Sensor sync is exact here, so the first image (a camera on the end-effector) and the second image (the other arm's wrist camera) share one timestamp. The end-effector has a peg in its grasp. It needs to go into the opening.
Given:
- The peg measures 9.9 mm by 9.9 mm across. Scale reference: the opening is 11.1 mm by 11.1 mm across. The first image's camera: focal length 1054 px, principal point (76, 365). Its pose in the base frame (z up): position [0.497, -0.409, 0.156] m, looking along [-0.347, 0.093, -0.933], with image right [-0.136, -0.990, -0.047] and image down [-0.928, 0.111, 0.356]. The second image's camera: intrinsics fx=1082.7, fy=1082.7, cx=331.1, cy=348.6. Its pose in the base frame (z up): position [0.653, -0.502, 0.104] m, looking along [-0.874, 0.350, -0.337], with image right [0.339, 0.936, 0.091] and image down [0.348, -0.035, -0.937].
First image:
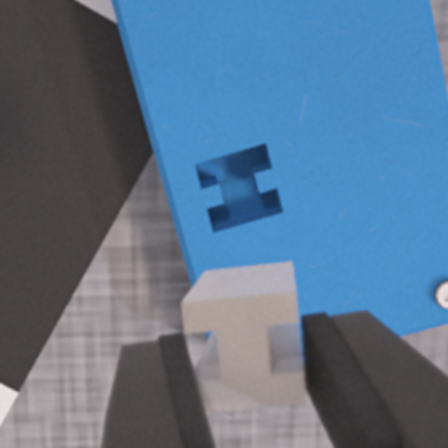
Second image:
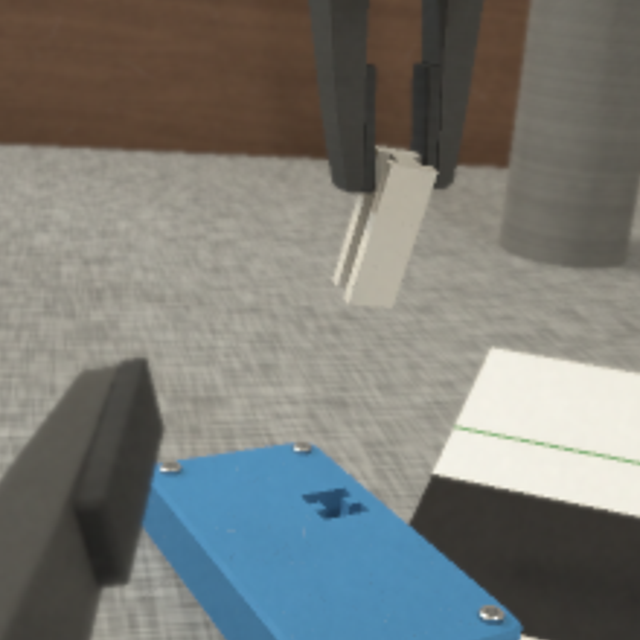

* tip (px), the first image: (252, 309)
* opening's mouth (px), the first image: (239, 188)
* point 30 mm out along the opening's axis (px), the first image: (262, 235)
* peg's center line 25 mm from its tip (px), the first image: (245, 344)
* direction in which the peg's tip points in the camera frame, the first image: [0.19, -0.18, 0.97]
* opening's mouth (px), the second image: (334, 503)
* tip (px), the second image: (362, 294)
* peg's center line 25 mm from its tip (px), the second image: (398, 181)
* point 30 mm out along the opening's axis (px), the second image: (348, 372)
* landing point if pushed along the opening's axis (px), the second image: (341, 492)
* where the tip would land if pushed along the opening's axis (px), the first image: (220, 219)
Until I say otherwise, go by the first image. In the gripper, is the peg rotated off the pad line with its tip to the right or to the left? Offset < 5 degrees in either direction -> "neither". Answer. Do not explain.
right
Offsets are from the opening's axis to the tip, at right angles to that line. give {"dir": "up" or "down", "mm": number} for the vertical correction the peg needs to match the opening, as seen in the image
{"dir": "up", "mm": 4.8}
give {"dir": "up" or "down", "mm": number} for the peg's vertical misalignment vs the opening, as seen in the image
{"dir": "down", "mm": 4.8}
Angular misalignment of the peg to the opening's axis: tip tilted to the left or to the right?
right
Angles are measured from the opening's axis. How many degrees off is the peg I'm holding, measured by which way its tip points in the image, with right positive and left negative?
8°
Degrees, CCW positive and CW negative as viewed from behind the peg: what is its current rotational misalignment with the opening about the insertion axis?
-9°
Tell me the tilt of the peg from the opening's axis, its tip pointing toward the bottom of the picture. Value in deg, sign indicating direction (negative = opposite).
10
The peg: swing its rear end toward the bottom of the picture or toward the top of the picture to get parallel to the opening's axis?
down
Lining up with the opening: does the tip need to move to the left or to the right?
right
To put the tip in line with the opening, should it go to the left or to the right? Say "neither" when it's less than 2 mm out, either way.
right
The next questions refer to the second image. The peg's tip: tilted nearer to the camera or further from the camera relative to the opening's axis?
further
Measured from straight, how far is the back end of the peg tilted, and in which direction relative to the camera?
8°, toward the camera
